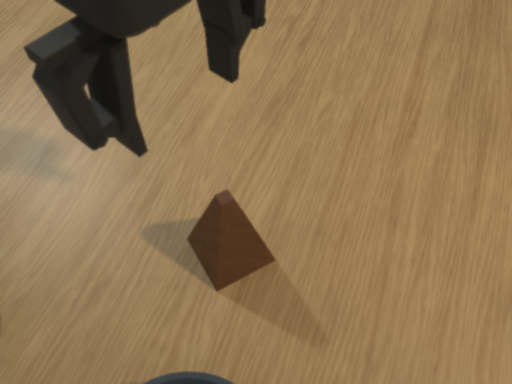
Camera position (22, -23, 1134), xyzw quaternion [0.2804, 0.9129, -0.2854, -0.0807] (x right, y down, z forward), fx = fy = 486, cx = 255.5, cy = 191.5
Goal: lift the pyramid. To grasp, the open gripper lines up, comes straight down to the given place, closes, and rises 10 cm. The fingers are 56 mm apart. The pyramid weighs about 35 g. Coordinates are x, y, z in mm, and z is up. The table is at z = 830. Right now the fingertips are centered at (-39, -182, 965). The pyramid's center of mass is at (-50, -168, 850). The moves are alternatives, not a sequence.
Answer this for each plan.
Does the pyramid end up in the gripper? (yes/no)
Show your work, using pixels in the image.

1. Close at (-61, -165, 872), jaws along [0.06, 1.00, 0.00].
Open fingertips: (223, 182) and (266, 246)
Their height above the table: 42 mm
Way in: clear.
The fingers overlap it by 24 mm from their tips.
Width at the pads: 21 mm
Once gripped, the pads press on it about 15° from head-on.
Weight: about 35 g
Center of mass: (229, 235), 7 mm horizontally from the middle of where it's gripped
The pads can hold that.
Answer: yes

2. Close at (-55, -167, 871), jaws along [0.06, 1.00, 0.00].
Open fingertips: (214, 185) and (256, 250)
Their height above the table: 41 mm
Way in: clear.
The fingers overlap it by 25 mm from their tips.
Width at the pads: 22 mm
Once gripped, the pads press on it about 15° from head-on.
Weight: about 35 g
Center of mass: (229, 235), 5 mm horizontally from the middle of where it's gripped
The pads can hold that.
Answer: yes

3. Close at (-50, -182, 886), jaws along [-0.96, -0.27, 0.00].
Open fingertips: (182, 219) and (244, 162)
Their height above the table: 56 mm
Way in: clear.
The fingers overlap it by 9 mm from their tips.
They meet a corner or a slope.
That's too steep for friction to hold.
Answer: no

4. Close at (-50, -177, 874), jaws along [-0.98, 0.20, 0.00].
Open fingertips: (178, 220) and (260, 192)
Their height above the table: 44 mm
Way in: clear.
The fingers overlap it by 23 mm from their tips.
Width at the pads: 22 mm
Once gripped, the pads press on it about 15° from head-on.
Weight: about 35 g
Center of mass: (229, 235), 6 mm horizontally from the middle of where it's gripped
The pads can hold that.
Answer: yes

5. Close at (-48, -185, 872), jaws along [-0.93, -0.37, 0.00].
Open fingertips: (184, 232) and (236, 171)
Their height above the table: 42 mm
Way in: clear.
The fingers overlap it by 16 mm from their tips.
They meet a corner or a slope.
That's too steep for friction to hold.
Answer: no

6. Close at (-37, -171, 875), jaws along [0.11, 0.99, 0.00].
Open fingertips: (188, 189) and (225, 258)
Their height above the table: 45 mm
Way in: clear.
The fingers overlap it by 18 mm from their tips.
Width at the pads: 20 mm
Once gripped, the pads press on it about 15° from head-on.
Weight: about 35 g
Center of mass: (229, 235), 8 mm horizontally from the middle of where it's gripped
The pads can hold that.
Answer: yes

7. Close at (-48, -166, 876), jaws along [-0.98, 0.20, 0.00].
Open fingertips: (183, 233) and (267, 203)
Their height above the table: 46 mm
Way in: clear.
The fingers overlap it by 20 mm from their tips.
Width at the pads: 20 mm
Once gripped, the pads press on it about 15° from head-on.
Weight: about 35 g
Center of mass: (229, 235), 3 mm horizontally from the middle of where it's gripped
The pads can hold that.
Answer: yes

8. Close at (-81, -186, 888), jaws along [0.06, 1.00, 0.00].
Open fingertips: (231, 133) and (275, 192)
Their height above the table: 58 mm
Way in: clear.
Between the pads: nothing. They close 16 mm to the side of it.
Answer: no
